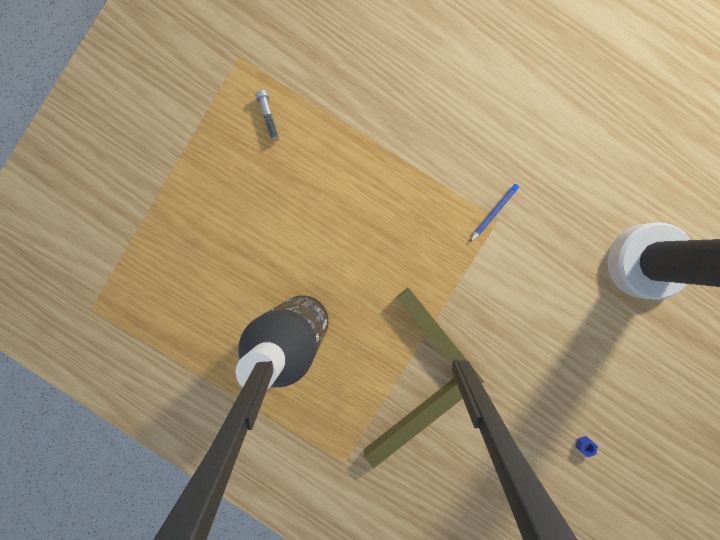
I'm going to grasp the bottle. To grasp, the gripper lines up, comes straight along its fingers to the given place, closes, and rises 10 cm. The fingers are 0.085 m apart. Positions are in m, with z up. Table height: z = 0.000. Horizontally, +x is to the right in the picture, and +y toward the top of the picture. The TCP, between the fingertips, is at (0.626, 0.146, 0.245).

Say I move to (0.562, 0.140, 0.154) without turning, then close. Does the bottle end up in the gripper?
No

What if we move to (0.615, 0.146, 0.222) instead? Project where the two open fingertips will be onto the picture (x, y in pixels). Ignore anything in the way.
(263, 352) and (419, 351)

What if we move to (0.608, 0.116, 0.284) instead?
(194, 485) and (431, 484)
